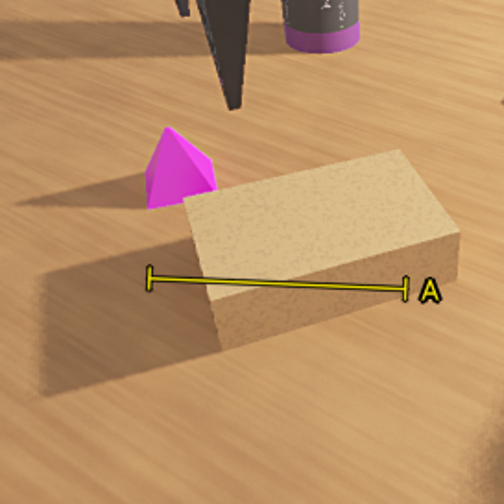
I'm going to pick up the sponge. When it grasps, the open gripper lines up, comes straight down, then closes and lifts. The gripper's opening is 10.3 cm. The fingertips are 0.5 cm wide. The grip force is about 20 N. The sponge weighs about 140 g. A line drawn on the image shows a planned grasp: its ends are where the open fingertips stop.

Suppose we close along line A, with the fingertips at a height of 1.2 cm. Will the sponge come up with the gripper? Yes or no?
No
